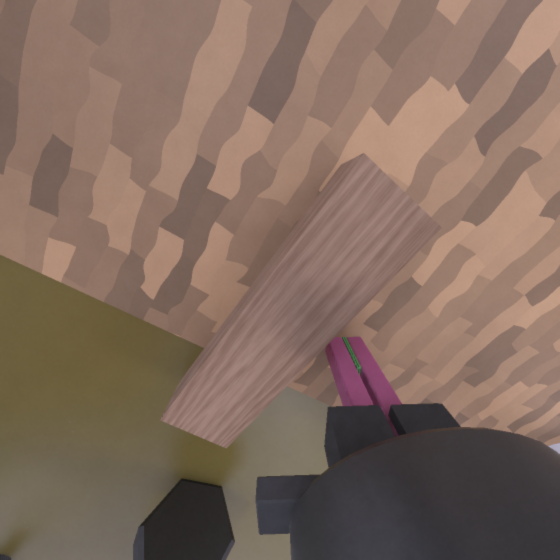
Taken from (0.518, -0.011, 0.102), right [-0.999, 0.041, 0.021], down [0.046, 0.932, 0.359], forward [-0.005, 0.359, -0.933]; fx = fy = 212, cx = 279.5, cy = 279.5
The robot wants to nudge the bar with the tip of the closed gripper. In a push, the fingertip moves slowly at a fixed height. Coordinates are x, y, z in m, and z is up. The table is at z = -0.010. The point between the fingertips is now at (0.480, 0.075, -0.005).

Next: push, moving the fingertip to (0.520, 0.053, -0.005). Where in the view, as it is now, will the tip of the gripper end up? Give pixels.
(275, 316)

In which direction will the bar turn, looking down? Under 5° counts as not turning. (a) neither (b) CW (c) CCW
a

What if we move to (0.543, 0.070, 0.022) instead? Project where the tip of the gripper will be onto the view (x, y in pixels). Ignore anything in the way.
(230, 377)

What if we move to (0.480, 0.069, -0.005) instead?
(343, 337)

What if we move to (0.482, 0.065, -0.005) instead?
(340, 331)
